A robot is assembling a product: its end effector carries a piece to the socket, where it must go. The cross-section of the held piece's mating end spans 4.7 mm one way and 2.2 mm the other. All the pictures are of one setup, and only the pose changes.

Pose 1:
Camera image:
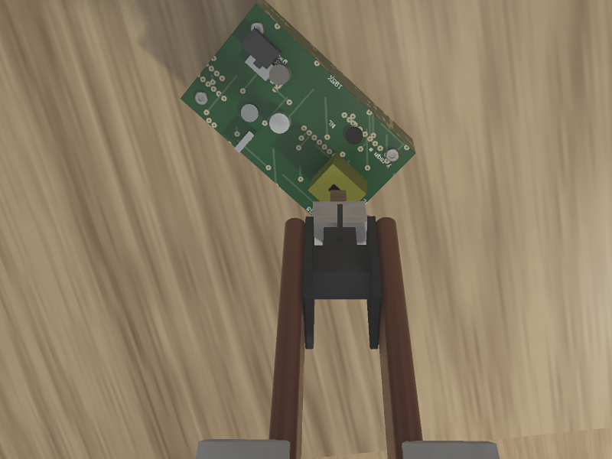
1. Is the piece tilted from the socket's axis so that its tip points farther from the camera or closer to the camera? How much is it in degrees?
3.9 deg closer
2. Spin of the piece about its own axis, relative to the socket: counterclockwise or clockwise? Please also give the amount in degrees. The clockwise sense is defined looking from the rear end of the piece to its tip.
42.6 deg counterclockwise
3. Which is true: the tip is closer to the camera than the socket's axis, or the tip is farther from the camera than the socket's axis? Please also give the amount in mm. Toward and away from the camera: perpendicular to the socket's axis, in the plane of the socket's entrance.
3.5 mm closer
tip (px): (338, 193)
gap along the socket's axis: 12.4 mm

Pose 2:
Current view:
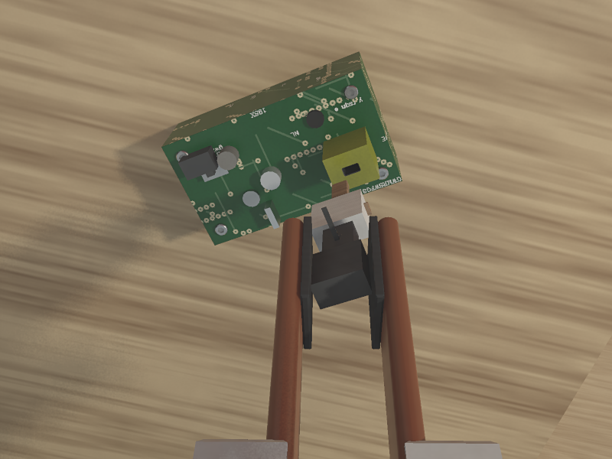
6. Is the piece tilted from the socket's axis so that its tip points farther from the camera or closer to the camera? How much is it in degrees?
0.0 deg
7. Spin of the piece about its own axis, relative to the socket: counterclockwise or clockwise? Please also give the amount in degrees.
0.5 deg clockwise
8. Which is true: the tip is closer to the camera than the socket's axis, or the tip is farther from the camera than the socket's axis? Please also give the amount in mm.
1.4 mm farther
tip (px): (340, 184)
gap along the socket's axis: 8.1 mm

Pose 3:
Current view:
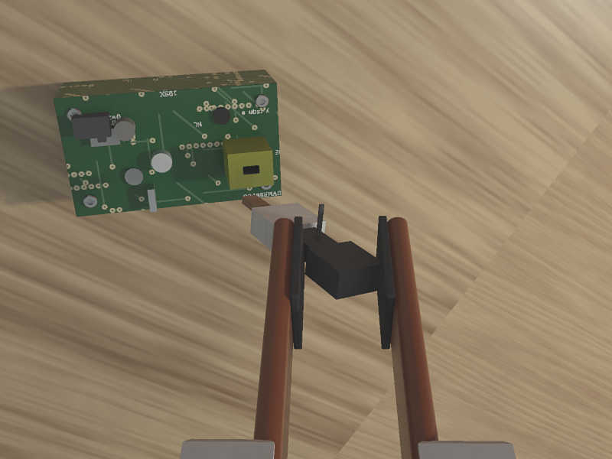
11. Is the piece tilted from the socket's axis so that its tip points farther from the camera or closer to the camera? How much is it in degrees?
6.4 deg closer
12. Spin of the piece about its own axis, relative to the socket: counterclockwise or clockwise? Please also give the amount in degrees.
7.5 deg clockwise
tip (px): (248, 198)
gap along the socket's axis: 22.4 mm

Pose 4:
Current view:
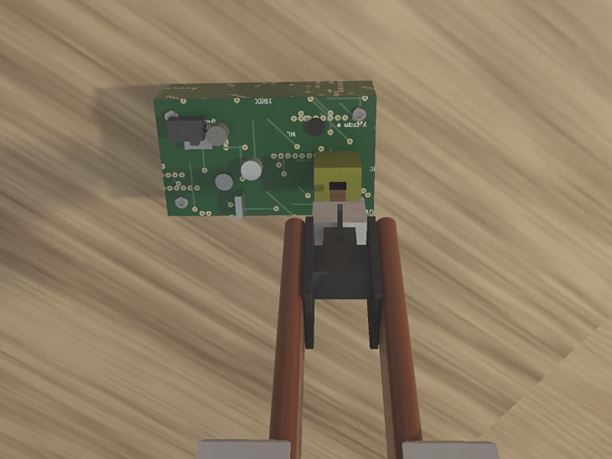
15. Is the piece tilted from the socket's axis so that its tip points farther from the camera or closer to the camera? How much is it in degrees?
0.0 deg
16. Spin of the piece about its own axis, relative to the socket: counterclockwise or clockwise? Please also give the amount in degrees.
0.0 deg
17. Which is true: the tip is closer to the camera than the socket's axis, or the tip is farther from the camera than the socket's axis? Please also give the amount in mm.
0.0 mm
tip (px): (338, 193)
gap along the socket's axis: 5.8 mm
